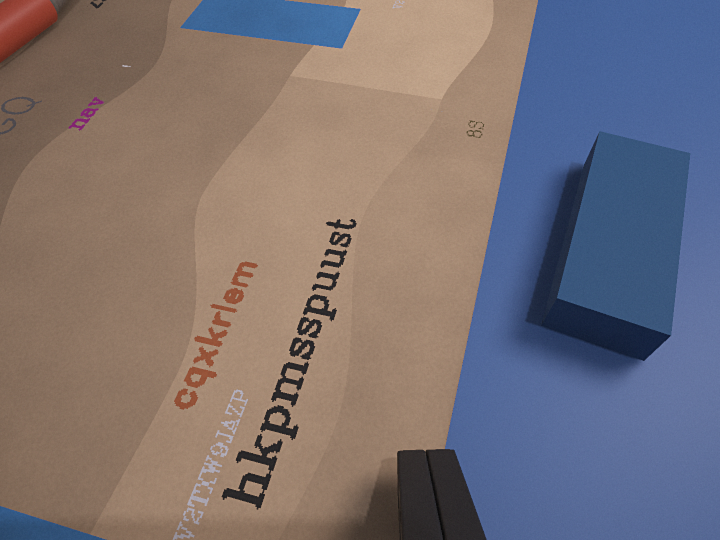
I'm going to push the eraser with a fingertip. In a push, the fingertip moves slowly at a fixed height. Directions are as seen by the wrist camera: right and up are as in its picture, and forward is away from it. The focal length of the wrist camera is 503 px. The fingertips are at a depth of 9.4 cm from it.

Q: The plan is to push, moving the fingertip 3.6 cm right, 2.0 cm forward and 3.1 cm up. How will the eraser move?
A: It slides along with almost no turn.

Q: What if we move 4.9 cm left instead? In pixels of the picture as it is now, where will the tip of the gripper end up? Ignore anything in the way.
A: (163, 463)

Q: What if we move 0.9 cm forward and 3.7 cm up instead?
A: (419, 264)
